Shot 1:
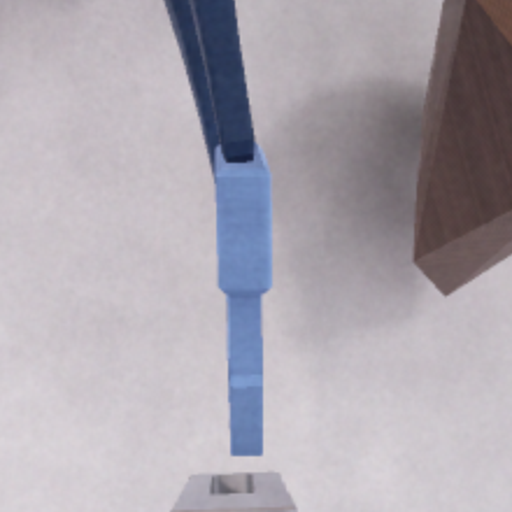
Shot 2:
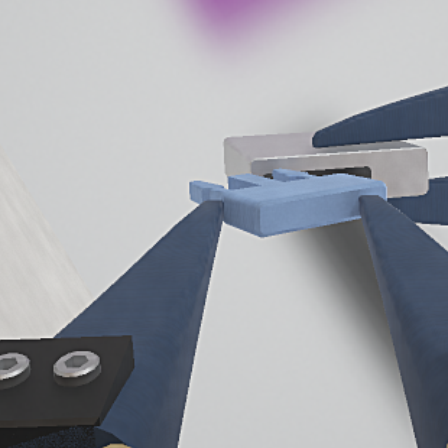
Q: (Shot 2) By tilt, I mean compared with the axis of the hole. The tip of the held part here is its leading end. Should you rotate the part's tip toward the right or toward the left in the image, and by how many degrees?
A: Toward the right, 18°
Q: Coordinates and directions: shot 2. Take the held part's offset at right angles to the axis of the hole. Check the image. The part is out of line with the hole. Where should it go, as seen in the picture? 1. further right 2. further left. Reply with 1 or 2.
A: 1
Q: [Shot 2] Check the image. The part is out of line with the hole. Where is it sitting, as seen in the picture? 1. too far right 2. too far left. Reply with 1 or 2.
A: 2
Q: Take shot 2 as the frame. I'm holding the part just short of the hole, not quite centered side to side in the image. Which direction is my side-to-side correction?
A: Rightward.
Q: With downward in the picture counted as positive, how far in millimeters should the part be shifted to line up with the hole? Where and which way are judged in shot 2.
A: +1.4 mm
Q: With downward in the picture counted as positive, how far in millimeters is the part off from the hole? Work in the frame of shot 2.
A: -1.4 mm
